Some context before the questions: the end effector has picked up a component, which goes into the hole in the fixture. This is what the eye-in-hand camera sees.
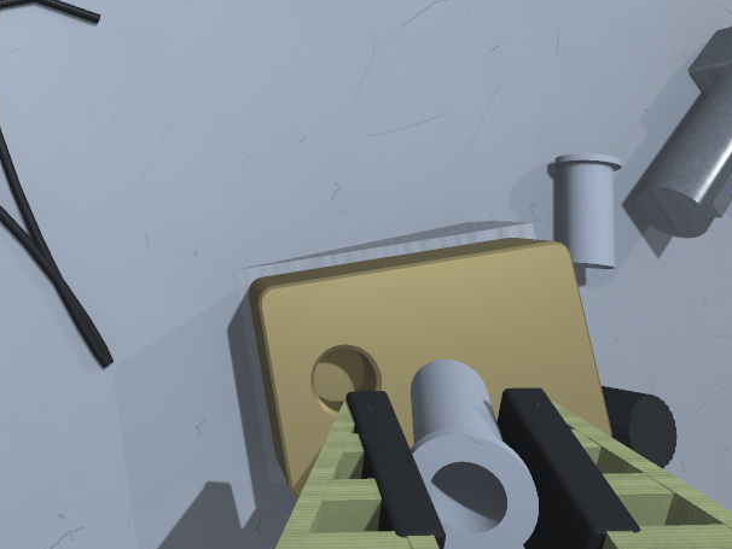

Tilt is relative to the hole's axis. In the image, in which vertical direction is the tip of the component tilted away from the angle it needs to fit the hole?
Up
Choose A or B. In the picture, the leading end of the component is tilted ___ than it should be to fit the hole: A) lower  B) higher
B
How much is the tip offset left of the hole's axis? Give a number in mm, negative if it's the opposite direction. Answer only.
-12.3
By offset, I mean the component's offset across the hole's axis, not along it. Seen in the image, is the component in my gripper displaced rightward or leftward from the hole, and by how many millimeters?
Rightward, 12.3 mm
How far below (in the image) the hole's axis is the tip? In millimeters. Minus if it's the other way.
-4.0
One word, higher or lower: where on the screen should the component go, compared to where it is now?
lower
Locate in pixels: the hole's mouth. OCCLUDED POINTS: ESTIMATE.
(346, 381)
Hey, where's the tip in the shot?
(448, 395)
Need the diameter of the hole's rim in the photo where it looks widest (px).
66 px
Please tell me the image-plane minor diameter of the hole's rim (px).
62 px
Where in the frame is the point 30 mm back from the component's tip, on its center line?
(465, 486)
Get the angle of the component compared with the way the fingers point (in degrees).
24°
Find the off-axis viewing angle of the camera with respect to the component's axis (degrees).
24°
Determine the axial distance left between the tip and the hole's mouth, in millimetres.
27.4 mm
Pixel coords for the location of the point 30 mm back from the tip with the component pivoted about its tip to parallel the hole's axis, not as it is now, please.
(530, 449)
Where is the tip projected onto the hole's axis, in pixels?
(383, 417)
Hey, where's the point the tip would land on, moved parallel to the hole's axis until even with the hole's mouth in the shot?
(400, 362)
